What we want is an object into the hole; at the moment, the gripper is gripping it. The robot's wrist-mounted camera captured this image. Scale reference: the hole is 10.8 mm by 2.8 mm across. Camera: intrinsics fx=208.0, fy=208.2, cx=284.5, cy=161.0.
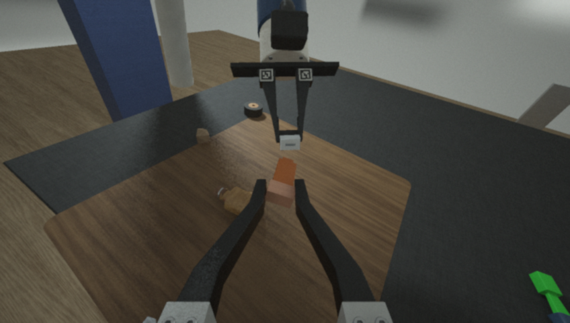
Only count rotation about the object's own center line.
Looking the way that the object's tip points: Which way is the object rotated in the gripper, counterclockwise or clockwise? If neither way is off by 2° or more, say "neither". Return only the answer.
Clockwise
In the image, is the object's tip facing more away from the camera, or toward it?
Away
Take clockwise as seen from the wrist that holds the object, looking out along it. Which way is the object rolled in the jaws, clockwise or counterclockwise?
Clockwise
